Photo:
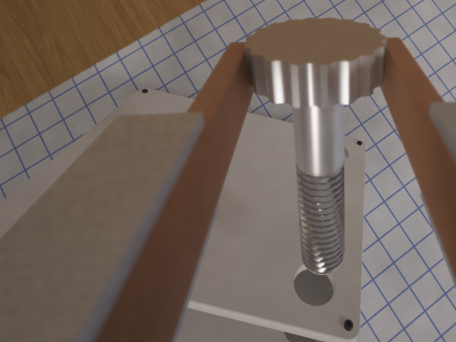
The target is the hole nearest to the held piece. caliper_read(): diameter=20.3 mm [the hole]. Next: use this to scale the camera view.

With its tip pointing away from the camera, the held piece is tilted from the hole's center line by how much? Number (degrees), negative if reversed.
0
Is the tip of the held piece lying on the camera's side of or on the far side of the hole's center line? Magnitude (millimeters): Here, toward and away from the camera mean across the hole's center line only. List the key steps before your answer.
Tip at (323, 255), hole at (314, 283)
Gap along the axis ≈ 20.5 mm
Pushed straight in, it lands at (314, 282)
Its miss has a component of 0.3 px away from the camera
Scale that way ≈ 2.1 px/mm
Offset = 0.3 / 2.1 = 0.1 mm
=> Far side, 0.1 mm
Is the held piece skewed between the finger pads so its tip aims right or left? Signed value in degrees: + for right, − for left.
0
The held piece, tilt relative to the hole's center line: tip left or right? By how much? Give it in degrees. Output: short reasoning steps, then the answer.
Tip at (323, 255)
50 mm back along its center line: (320, 167)
If it were straight, that would be at (347, 174)
The difference has a component of 28.5 px left
At about 2.52 px/mm, that's 28.5 / 2.52 = 11.3 mm
Its rear end leans asin(11.3 / 50) = 13° that way, so its tip points right
=> Right, 13°
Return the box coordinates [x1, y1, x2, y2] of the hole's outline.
[293, 262, 335, 306]
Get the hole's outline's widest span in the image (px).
45 px
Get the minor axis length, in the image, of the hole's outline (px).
41 px
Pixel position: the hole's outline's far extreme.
(320, 263)
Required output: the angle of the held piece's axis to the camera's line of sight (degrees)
38°
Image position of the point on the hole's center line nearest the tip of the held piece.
(323, 255)
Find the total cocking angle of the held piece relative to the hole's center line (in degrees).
13°
